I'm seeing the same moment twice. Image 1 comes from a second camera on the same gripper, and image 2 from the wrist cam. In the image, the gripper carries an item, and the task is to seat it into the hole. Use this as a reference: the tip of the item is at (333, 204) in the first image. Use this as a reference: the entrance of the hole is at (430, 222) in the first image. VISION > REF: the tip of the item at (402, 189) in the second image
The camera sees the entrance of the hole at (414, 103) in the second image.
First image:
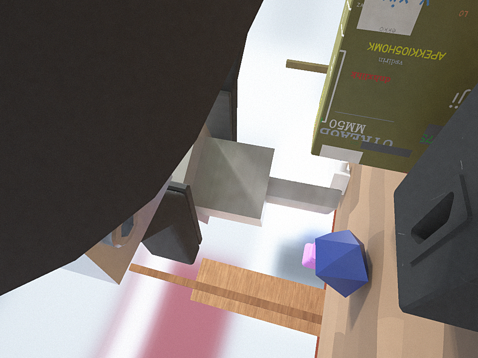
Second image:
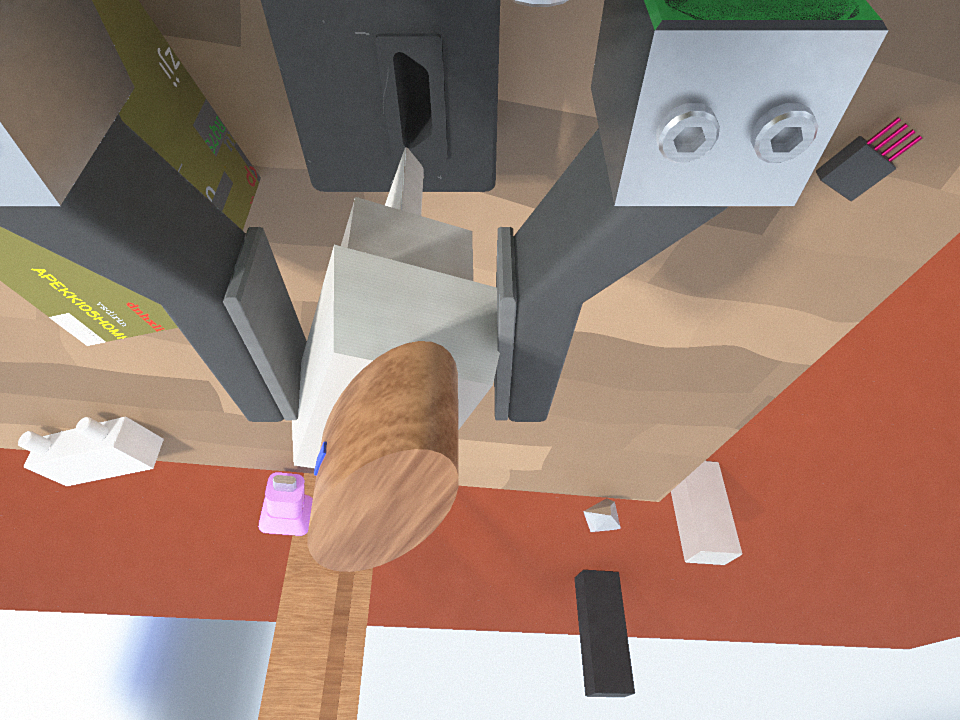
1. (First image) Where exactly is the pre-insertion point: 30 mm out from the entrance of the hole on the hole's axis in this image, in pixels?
(321, 198)

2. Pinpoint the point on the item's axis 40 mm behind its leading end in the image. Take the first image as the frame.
(206, 179)

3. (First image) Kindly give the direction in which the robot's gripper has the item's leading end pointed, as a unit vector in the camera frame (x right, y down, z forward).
[0.97, 0.19, -0.14]

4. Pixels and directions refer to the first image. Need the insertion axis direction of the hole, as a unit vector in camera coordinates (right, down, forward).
[0.97, 0.21, -0.15]

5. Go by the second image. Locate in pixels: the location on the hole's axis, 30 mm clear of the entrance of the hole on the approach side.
(404, 189)

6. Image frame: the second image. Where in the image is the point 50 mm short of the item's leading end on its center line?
(385, 401)

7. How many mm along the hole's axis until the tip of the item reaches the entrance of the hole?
26.0 mm

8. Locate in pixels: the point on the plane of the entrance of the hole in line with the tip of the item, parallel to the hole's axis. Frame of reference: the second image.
(411, 116)

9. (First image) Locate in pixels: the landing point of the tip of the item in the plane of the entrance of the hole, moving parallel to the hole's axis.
(424, 224)

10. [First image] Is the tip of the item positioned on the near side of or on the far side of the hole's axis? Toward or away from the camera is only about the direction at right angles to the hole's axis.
Far side

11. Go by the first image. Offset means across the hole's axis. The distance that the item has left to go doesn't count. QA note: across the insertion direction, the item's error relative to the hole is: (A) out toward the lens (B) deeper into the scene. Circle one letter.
B

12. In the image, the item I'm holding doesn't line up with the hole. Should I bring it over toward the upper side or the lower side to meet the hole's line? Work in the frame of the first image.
upper

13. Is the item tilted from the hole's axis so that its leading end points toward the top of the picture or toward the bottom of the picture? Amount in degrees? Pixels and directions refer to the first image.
Up, 1°

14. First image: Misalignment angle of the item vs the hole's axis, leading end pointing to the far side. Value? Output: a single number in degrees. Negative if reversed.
1

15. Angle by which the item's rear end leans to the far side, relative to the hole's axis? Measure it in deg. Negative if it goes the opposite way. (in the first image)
-1

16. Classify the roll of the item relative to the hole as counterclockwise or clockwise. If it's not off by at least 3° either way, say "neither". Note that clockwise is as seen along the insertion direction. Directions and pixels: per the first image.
Clockwise
